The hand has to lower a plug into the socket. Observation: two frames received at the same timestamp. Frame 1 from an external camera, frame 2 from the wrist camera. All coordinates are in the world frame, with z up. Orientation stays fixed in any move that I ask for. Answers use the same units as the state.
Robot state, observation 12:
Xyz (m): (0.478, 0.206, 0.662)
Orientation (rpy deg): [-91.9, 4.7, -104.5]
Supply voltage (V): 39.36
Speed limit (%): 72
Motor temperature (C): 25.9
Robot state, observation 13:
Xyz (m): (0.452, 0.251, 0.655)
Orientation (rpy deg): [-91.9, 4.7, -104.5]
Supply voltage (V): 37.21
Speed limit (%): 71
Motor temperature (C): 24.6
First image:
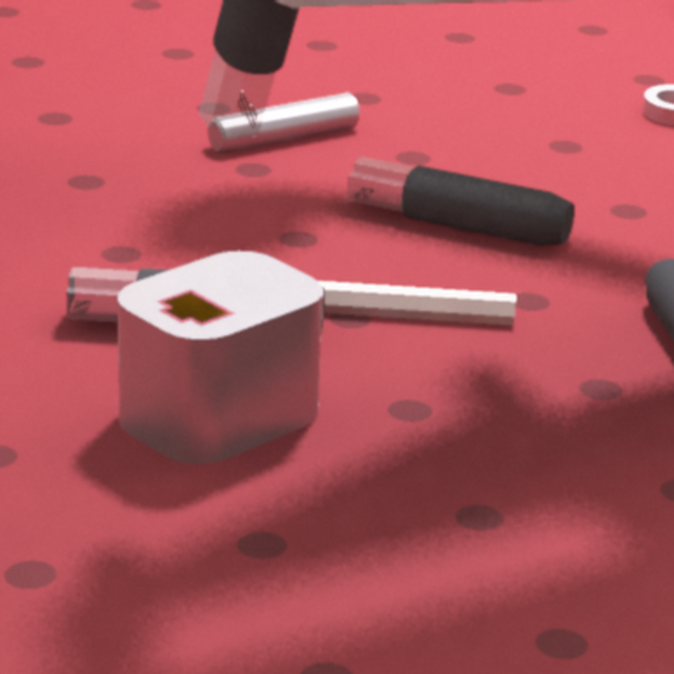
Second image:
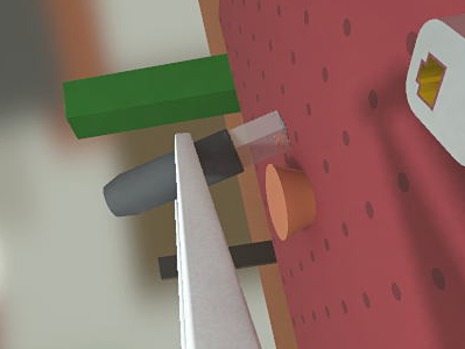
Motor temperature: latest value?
24.6 C

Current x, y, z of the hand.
(0.452, 0.251, 0.655)

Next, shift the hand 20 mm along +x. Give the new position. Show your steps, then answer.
Now at (0.452, 0.251, 0.655)
Move by (0.020, 0.000, 0.000)
x: 0.452 + 0.020 = 0.472
y: 0.251 + 0.000 = 0.251
z: 0.655 + 0.000 = 0.655
Answer: (0.472, 0.251, 0.655)
